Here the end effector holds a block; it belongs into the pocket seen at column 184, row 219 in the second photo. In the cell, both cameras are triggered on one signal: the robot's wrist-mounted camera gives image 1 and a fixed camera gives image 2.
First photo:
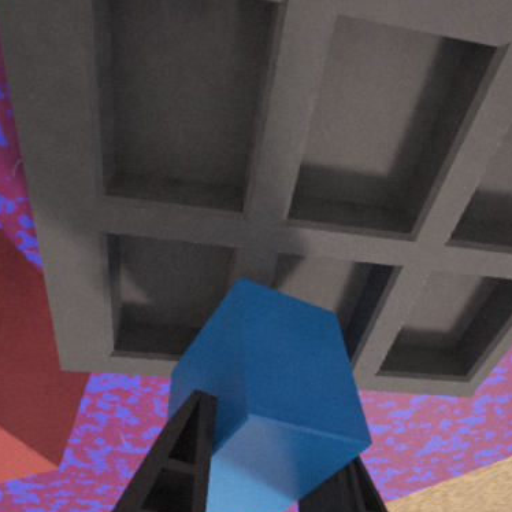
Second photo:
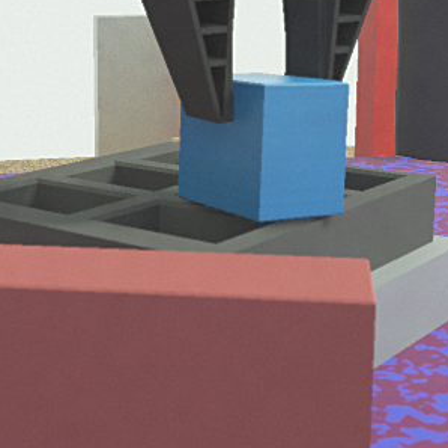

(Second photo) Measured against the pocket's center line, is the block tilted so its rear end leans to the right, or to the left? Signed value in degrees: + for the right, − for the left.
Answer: 1.5
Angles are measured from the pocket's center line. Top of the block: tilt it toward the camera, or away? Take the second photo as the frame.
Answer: Toward
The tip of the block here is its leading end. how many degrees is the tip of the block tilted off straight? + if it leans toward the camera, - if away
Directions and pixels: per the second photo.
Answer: +2.3°
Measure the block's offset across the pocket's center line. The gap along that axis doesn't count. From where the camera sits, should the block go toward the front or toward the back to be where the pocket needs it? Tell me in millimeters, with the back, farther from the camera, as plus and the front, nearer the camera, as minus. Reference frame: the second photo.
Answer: -14.4 mm
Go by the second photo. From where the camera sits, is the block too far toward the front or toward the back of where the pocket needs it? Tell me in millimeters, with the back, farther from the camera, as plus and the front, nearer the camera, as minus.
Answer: +14.4 mm
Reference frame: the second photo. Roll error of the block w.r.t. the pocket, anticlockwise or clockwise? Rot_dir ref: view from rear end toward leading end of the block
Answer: Clockwise
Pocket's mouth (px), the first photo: (169, 307)
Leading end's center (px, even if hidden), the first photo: (250, 341)
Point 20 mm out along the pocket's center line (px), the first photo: (158, 365)
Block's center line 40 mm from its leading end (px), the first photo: (260, 477)
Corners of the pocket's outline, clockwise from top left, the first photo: (104, 235), (237, 250), (218, 361), (112, 353)
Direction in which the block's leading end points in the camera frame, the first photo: [-0.10, -0.63, 0.77]
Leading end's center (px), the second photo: (257, 205)
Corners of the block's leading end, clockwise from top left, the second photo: (180, 197), (255, 191), (339, 214), (259, 222)
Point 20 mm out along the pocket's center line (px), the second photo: (184, 154)
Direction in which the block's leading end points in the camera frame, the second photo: [-0.03, 0.99, 0.15]
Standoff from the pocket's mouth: 1.2 mm
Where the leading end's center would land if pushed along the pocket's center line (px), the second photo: (257, 209)
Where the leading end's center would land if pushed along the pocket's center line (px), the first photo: (250, 338)
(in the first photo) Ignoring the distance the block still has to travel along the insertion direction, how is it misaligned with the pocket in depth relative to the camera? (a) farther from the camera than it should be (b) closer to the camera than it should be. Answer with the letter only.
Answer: a
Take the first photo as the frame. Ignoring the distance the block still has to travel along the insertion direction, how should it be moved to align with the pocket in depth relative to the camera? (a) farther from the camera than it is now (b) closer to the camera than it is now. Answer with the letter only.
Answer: b
